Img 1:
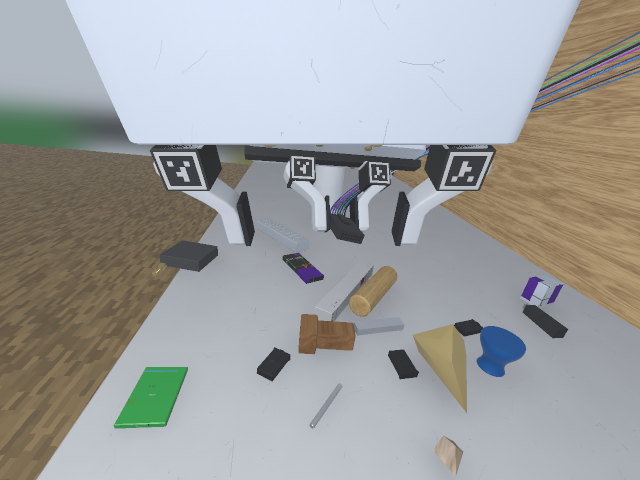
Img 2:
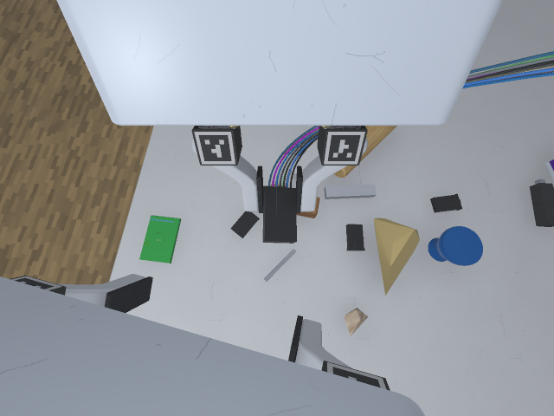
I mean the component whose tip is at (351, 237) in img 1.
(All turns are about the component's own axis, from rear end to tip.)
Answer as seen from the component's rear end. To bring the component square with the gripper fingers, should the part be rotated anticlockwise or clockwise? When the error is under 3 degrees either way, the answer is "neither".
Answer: Clockwise
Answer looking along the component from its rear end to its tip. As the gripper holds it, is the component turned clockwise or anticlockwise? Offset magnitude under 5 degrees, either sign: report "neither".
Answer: Anticlockwise
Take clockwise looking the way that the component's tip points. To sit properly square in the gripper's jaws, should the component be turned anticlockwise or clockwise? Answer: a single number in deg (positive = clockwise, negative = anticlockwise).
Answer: 12
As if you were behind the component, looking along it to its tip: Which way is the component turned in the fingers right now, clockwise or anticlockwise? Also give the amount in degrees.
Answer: Anticlockwise, 12 degrees
